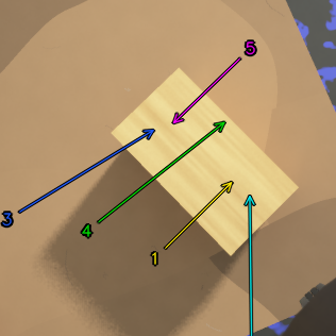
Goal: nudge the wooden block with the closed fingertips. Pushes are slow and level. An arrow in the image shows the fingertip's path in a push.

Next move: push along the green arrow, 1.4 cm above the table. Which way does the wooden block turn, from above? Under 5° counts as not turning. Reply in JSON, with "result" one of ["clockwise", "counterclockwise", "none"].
{"result": "clockwise"}
